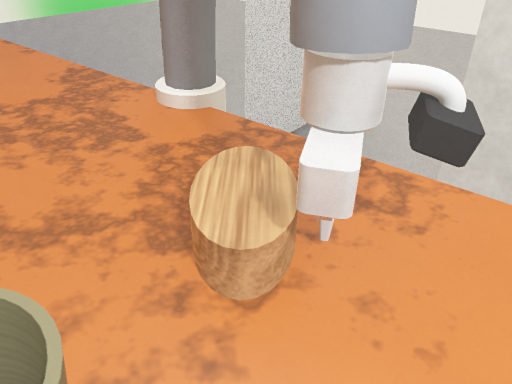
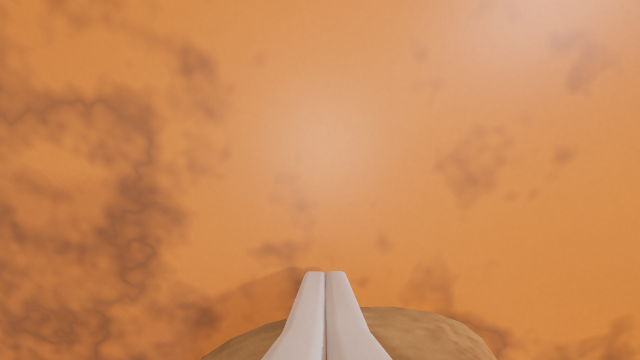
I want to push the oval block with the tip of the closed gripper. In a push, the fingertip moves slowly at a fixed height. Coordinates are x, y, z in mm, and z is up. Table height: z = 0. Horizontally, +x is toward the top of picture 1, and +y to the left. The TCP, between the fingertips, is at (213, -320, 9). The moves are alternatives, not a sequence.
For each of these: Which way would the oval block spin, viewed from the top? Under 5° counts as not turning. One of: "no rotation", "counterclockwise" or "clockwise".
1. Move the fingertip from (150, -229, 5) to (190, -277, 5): counterclockwise
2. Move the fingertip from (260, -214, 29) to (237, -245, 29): no rotation
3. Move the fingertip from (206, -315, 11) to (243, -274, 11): counterclockwise
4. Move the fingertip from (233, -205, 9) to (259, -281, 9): clockwise
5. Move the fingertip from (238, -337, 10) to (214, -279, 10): clockwise
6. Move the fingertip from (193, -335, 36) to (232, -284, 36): counterclockwise
